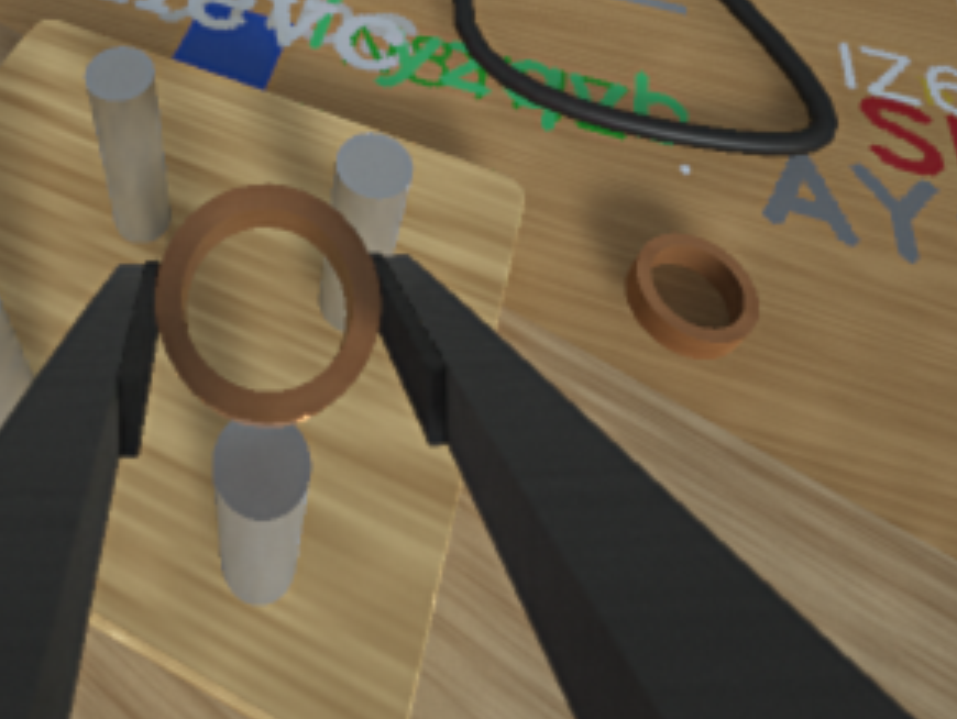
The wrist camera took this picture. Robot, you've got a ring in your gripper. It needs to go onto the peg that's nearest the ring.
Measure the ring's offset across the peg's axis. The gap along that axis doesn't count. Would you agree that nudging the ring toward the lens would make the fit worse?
No
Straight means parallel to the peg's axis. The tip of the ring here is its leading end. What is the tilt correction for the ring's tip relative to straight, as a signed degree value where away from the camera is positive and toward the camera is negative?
-15°
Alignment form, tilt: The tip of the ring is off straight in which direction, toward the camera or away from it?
The tip is off straight by 15° away from the camera.
